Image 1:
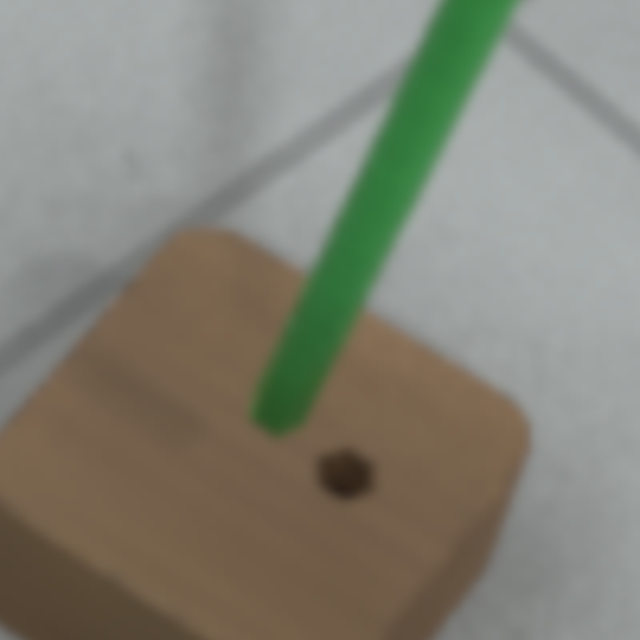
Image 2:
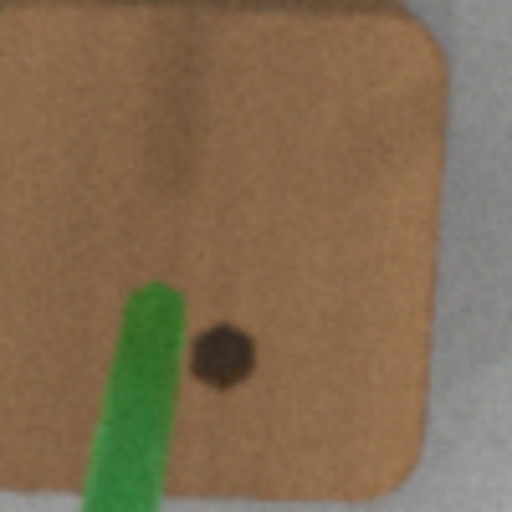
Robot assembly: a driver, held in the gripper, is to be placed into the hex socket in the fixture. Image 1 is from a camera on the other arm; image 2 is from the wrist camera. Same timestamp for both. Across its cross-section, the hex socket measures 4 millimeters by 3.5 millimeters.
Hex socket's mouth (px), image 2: (223, 356)
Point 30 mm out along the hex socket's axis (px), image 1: (432, 176)
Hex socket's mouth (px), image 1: (345, 474)
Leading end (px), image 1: (276, 413)
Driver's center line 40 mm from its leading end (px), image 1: (447, 65)
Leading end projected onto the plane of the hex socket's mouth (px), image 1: (257, 484)
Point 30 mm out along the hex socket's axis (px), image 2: (246, 477)
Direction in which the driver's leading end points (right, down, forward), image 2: [0.11, -0.47, 0.88]
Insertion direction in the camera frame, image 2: [0.04, -0.35, 0.94]
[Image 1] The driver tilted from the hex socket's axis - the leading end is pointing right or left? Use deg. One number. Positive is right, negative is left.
-5.7
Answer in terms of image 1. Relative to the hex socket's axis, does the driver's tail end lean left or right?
Right
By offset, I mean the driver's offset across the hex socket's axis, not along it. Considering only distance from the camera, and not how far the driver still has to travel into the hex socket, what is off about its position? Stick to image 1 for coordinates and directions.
It is too close to the camera
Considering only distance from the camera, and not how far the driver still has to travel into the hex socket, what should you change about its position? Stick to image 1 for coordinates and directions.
Move it farther from the camera
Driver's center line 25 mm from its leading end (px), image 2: (126, 476)
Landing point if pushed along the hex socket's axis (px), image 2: (153, 285)
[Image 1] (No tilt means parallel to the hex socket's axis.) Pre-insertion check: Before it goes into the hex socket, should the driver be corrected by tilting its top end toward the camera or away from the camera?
Its top end should be tilted 6.4° away from the camera.
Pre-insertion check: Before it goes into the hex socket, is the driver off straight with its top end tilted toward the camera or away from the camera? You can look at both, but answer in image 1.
Its top end is tilted 6.4° toward the camera.
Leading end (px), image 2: (156, 311)
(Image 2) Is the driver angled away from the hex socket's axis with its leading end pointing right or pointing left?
Right
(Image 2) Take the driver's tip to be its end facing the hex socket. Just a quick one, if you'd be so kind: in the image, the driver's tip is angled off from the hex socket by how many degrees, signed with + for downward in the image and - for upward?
-7.5°
